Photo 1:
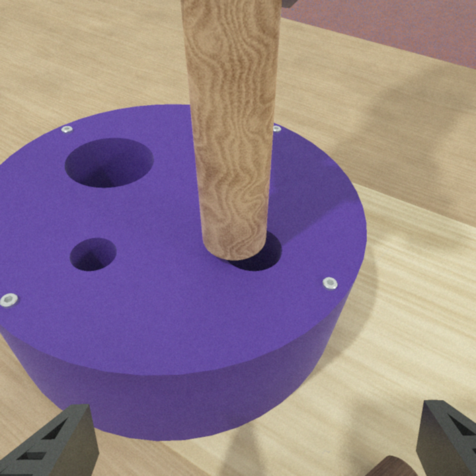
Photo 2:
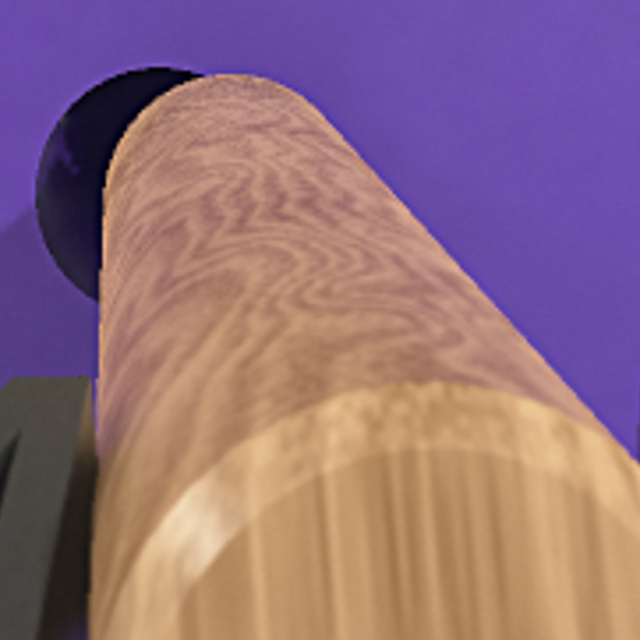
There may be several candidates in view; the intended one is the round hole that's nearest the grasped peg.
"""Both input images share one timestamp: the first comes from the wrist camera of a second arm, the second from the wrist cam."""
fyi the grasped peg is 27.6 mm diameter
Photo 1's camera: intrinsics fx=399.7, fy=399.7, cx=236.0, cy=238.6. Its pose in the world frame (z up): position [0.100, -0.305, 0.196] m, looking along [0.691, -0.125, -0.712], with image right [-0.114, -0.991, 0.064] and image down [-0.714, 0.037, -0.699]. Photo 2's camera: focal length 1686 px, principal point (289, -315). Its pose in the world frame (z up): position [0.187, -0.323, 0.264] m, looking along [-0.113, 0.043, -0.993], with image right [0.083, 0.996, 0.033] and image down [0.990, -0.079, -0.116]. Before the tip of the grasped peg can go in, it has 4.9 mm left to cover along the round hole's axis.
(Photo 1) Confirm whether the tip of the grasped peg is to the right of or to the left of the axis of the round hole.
Left

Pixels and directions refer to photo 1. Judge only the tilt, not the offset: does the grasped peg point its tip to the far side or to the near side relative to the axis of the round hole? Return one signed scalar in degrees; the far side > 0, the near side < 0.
1

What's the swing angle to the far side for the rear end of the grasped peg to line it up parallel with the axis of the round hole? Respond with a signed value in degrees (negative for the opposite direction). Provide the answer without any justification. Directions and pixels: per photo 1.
1

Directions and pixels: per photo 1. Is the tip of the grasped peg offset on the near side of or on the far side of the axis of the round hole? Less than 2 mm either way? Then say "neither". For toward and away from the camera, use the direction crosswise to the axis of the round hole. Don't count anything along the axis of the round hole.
neither

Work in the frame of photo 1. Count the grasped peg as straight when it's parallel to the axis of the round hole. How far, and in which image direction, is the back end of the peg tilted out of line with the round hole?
4° to the left

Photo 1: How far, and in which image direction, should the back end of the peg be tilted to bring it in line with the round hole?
4° to the right
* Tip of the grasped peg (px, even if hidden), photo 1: (234, 239)
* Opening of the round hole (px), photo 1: (251, 247)
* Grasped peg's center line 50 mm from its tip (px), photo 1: (233, 140)
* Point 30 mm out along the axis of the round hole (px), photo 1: (258, 195)
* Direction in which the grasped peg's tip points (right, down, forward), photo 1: [0.01, 0.70, 0.72]
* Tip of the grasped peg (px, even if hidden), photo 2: (228, 198)
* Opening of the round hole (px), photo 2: (157, 191)
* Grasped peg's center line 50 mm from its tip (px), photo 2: (269, 310)
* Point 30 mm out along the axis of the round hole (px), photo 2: (143, 248)
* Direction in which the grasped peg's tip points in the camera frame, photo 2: [-0.10, 0.12, 0.99]
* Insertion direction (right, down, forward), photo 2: [-0.03, 0.12, 0.99]
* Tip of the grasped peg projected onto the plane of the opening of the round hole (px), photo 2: (228, 190)
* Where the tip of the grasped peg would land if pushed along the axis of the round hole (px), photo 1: (233, 247)
